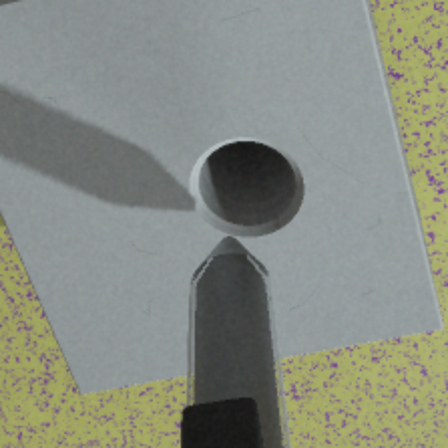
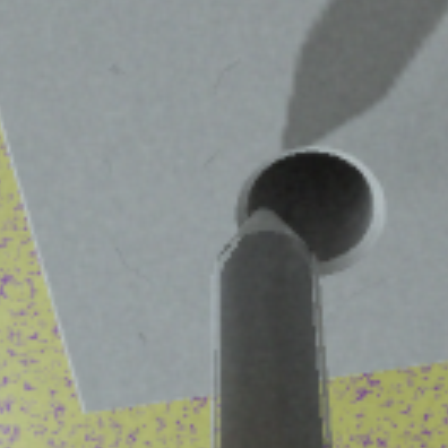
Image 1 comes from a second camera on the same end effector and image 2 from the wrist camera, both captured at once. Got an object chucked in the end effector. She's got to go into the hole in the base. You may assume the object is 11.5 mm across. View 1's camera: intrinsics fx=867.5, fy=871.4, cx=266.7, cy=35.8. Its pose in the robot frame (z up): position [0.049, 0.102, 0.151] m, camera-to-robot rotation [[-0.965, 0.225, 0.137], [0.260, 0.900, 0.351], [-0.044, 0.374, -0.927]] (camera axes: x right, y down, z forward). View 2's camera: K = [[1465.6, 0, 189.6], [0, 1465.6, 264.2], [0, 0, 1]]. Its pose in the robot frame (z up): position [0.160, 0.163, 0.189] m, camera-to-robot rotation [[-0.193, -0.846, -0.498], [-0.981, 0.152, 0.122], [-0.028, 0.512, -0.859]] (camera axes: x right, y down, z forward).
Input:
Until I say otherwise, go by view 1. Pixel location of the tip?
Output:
[229, 244]
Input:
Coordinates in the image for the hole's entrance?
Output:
[246, 188]
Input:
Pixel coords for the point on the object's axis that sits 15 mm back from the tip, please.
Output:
[231, 309]
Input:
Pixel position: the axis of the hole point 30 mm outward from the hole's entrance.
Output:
[230, 320]
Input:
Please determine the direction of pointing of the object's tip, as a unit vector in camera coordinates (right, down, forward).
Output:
[-0.07, -0.36, 0.93]
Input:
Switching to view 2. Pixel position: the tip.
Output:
[264, 218]
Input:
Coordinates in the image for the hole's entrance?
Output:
[310, 213]
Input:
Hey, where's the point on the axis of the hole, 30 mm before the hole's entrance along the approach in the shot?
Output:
[323, 356]
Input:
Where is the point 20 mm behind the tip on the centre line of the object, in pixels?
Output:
[267, 330]
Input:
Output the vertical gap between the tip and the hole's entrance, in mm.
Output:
6 mm
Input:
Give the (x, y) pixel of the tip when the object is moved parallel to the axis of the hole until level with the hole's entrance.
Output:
[263, 192]
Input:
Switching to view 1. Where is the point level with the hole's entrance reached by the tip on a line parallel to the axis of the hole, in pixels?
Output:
[232, 220]
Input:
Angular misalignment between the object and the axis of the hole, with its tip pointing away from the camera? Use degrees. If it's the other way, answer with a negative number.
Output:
+2
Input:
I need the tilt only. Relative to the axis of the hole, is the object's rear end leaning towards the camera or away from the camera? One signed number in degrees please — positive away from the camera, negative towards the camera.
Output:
-2
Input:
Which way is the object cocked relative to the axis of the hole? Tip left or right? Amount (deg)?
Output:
Left, 6 deg
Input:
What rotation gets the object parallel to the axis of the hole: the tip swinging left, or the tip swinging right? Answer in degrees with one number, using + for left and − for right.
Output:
-6
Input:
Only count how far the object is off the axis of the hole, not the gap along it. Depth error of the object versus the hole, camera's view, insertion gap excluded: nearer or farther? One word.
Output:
farther
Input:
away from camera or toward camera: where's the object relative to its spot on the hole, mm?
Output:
away from camera, 6 mm
